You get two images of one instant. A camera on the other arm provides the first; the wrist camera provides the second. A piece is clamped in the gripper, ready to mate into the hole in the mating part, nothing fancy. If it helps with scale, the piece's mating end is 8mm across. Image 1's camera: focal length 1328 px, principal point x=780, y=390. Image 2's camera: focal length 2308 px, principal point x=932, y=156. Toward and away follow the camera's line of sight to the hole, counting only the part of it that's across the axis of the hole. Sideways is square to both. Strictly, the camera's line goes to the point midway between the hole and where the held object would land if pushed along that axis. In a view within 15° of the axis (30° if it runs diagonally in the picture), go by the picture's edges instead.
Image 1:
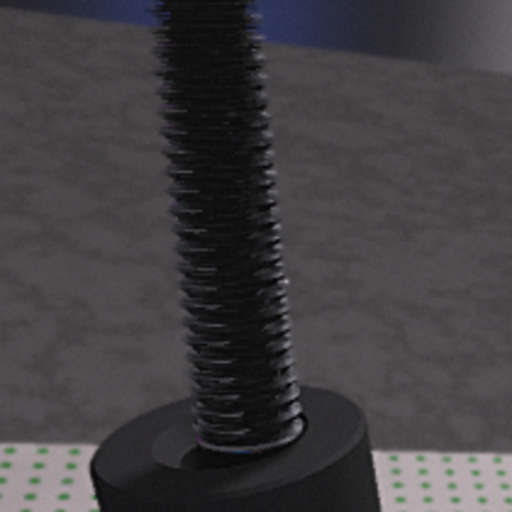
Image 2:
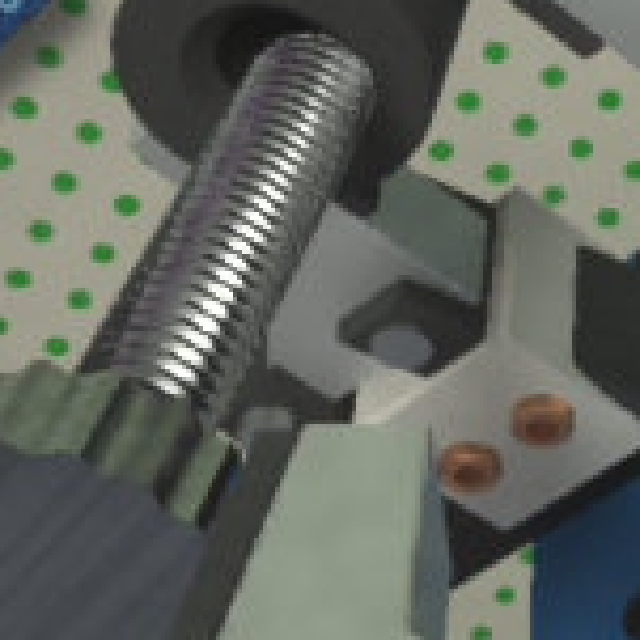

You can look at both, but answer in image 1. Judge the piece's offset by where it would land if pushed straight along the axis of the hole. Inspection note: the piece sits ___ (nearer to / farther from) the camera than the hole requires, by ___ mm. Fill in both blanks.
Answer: Nearer to, 3 mm
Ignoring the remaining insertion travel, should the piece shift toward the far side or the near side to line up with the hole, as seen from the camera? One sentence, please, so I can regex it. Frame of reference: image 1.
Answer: It should shift toward the far side.
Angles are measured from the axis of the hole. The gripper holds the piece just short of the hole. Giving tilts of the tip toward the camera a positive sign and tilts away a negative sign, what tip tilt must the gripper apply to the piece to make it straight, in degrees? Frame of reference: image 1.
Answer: -4°
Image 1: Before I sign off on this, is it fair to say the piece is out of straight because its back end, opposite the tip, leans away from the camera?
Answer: Yes
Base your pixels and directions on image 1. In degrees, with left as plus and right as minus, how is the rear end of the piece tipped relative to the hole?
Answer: -5°
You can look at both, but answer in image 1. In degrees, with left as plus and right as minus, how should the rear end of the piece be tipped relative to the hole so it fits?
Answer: +5°
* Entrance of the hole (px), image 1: x=231, y=435
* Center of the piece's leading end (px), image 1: x=250, y=438
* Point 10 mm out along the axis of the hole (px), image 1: x=205, y=317
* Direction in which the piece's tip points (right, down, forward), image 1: [-0.03, 0.95, 0.32]
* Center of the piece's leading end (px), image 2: x=316, y=83
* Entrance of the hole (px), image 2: x=272, y=78
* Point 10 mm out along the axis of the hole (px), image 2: x=232, y=177
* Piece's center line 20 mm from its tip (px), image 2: x=220, y=263
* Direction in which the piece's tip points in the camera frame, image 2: [0.04, -0.53, 0.85]
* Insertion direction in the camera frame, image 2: [0.02, -0.62, 0.78]
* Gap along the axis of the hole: 1 mm
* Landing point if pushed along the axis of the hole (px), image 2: x=318, y=78
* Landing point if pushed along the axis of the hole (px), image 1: x=251, y=445
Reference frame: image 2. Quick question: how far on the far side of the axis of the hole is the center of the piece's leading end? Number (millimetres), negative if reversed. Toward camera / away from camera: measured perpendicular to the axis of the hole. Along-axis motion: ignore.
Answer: -1
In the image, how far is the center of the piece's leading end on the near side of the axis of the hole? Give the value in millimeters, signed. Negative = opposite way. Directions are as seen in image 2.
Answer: +1
